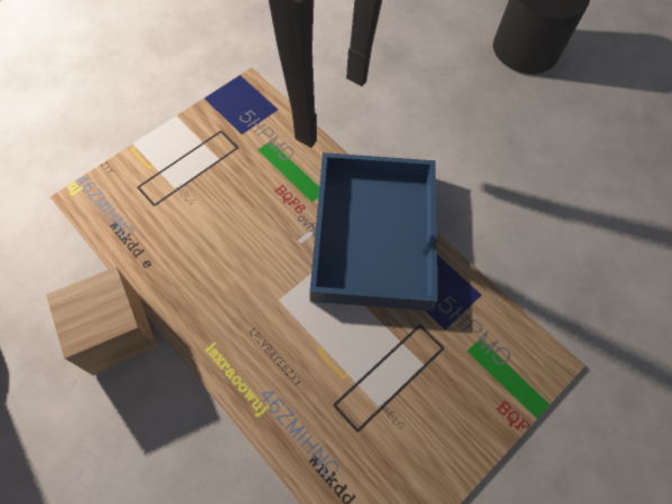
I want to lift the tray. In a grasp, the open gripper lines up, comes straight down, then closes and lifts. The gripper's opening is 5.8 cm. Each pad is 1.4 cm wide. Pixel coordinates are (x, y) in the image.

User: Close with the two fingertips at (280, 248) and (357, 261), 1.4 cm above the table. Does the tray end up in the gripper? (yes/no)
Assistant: yes
